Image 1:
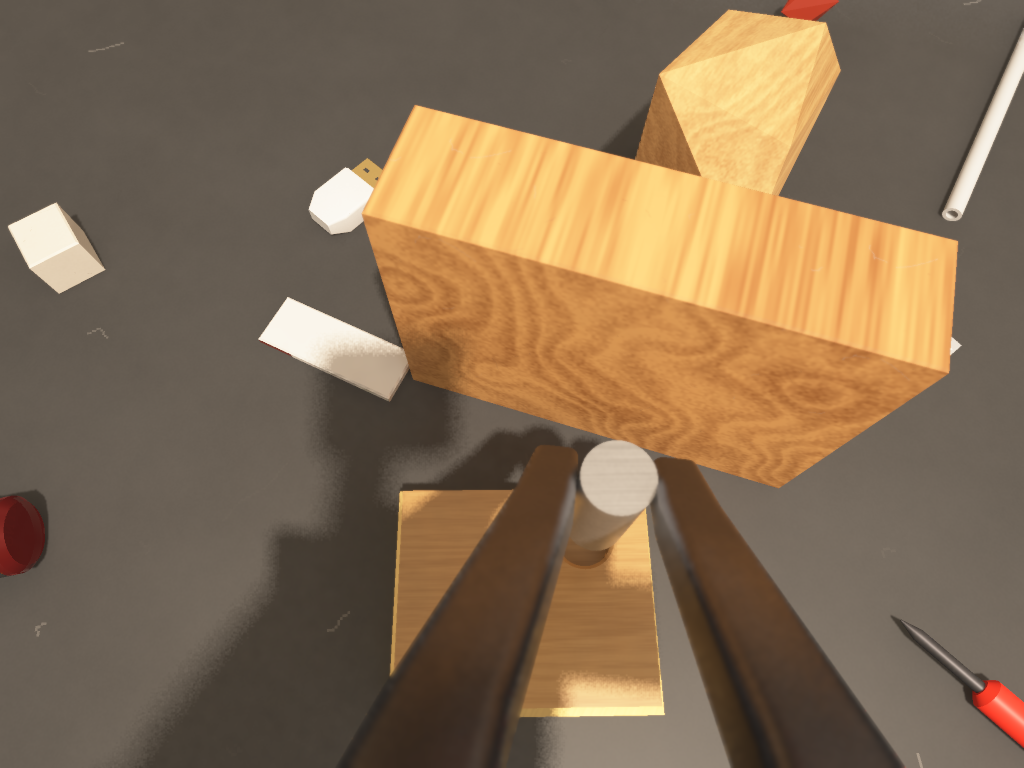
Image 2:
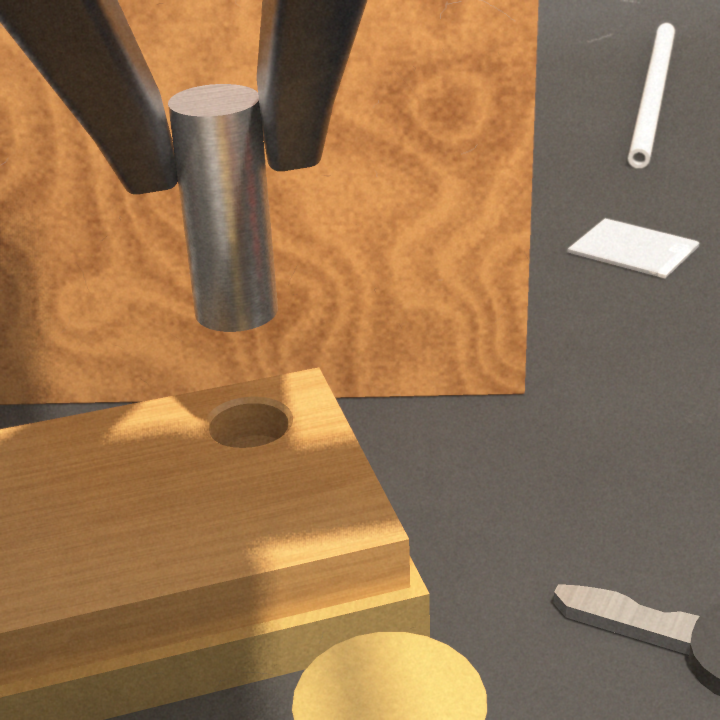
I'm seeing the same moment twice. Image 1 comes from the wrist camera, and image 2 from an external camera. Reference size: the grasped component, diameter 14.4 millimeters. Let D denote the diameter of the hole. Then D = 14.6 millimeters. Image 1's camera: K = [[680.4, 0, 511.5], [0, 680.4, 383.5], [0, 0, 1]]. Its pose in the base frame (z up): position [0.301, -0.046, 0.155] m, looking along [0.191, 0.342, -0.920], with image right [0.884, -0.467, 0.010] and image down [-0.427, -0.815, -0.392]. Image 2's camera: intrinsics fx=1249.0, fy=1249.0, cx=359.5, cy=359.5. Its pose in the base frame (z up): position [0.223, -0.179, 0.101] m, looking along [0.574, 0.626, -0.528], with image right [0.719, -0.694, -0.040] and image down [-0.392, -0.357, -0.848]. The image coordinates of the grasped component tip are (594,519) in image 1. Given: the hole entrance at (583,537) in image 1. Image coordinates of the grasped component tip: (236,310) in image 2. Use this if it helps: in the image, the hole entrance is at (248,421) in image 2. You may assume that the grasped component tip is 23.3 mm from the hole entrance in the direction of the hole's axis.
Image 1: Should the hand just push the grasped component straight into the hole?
Yes. It's lined up and straight, so push it straight in.
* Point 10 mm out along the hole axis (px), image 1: (588,530)
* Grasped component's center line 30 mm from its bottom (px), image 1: (612,488)
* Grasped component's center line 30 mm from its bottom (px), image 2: (219,148)
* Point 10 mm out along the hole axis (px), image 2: (243,375)
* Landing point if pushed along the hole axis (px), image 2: (248,421)
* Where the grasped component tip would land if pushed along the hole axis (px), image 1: (583,537)
